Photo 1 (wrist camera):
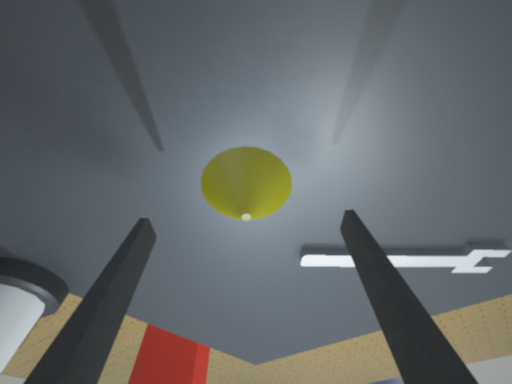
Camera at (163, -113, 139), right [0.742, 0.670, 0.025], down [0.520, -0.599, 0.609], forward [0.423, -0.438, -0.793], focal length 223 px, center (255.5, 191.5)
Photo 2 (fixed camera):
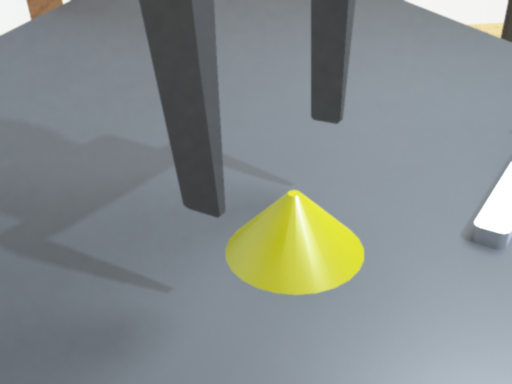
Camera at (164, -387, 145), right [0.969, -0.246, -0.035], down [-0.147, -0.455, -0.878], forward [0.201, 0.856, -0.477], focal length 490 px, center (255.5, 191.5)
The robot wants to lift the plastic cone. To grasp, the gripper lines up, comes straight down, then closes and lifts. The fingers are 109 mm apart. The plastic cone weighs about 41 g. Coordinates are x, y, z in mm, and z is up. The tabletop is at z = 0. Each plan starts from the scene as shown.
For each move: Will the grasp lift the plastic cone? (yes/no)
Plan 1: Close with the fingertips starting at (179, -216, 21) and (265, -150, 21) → no
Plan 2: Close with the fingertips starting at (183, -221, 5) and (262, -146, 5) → no
